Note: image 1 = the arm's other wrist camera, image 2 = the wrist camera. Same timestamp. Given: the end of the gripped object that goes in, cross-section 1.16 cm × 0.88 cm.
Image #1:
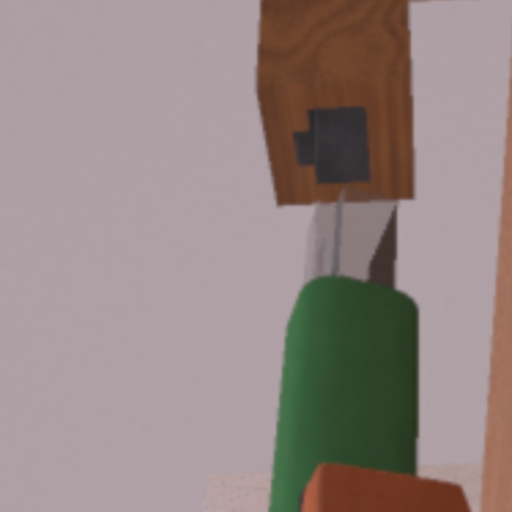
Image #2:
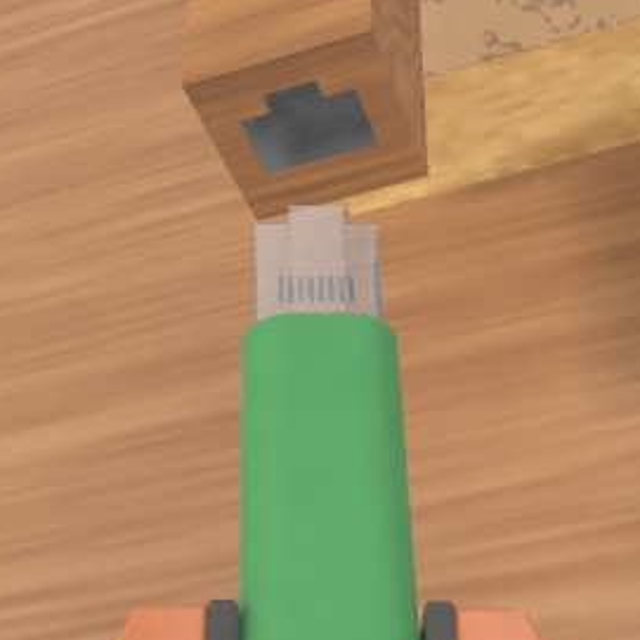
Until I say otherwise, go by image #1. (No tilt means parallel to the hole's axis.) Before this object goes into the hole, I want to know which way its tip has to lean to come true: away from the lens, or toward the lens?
Toward the lens
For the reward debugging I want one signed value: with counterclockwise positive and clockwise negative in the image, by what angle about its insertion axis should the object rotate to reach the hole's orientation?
21°
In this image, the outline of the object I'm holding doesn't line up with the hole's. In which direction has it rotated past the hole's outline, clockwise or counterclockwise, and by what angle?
Clockwise, 21°.
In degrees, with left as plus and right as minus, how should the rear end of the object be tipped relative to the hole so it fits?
-3°
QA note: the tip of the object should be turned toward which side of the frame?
Left
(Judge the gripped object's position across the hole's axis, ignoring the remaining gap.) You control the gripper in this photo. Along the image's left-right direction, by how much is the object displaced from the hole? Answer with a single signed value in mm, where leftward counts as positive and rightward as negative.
-2.0 mm
